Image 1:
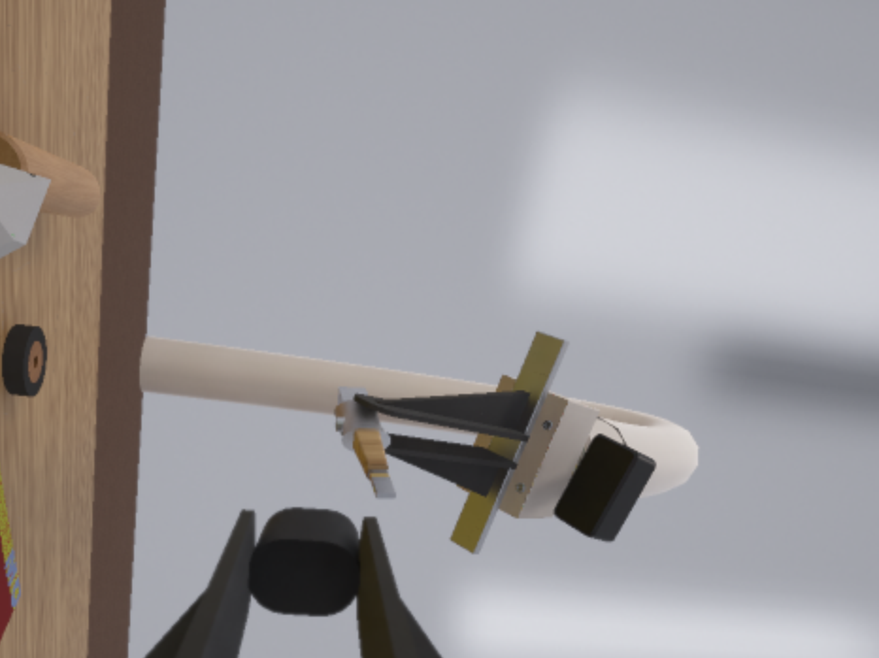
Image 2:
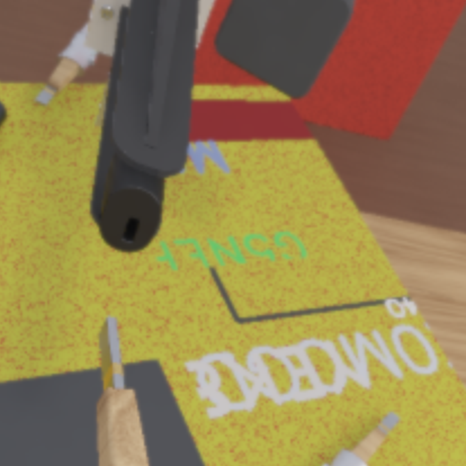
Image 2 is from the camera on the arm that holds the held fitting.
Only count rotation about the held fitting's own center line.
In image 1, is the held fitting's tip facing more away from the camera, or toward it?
toward

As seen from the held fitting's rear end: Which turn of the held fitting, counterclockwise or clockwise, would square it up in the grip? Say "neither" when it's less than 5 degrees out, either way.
counterclockwise
